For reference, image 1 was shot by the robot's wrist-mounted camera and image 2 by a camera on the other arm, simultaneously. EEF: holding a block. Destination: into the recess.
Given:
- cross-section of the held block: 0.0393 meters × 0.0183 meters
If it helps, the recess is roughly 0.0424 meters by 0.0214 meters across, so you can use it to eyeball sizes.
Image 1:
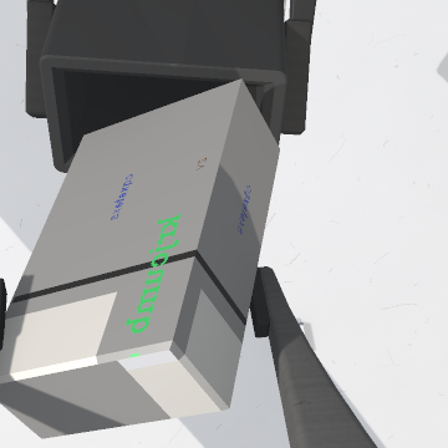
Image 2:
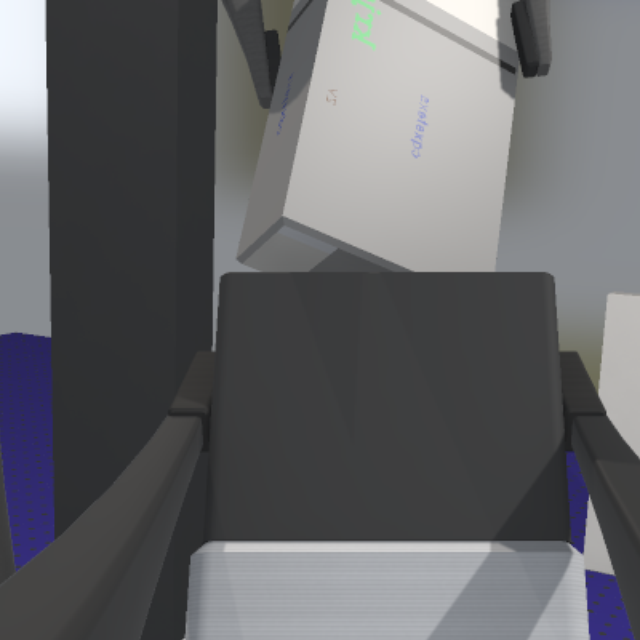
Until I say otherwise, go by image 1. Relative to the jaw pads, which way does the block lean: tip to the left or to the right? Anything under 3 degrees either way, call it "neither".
right
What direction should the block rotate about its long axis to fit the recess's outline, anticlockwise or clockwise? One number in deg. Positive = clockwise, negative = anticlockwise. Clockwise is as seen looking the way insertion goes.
31
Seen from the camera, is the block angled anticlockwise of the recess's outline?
Yes
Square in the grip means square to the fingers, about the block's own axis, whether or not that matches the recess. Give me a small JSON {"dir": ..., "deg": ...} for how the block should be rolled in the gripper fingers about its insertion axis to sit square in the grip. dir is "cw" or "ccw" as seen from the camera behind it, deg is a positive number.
{"dir": "cw", "deg": 31}
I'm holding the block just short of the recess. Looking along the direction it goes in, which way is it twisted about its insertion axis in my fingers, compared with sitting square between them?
Counterclockwise
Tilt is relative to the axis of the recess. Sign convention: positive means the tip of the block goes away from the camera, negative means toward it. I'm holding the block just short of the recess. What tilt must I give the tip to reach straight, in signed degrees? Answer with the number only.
2
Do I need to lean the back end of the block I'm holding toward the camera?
Yes.
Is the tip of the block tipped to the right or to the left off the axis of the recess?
right
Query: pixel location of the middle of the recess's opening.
[164, 125]
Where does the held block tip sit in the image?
[181, 139]
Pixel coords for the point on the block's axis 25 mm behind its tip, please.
[156, 218]
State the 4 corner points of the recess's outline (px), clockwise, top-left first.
[62, 76], [264, 90], [256, 170], [72, 158]
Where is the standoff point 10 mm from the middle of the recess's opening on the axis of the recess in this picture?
[161, 154]
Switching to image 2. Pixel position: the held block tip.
[363, 286]
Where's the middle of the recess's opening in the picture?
[387, 313]
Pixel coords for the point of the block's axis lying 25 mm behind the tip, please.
[384, 161]
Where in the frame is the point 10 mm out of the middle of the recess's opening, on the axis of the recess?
[387, 259]
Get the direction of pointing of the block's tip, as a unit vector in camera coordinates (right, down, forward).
[-0.14, 0.91, -0.38]
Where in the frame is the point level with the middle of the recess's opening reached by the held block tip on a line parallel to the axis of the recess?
[362, 312]
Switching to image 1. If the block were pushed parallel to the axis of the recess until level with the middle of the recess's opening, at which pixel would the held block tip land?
[182, 126]
